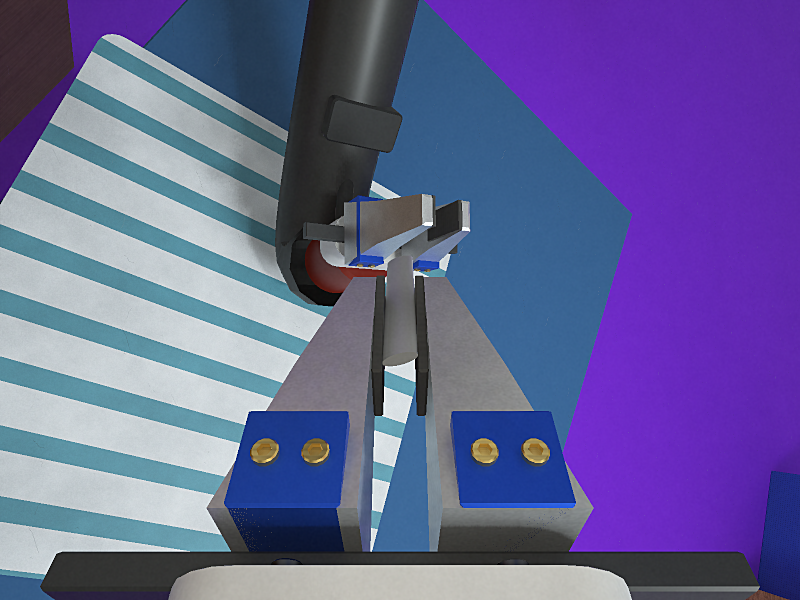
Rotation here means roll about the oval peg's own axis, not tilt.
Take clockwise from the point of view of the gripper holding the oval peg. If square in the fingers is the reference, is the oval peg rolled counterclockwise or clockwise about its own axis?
counterclockwise
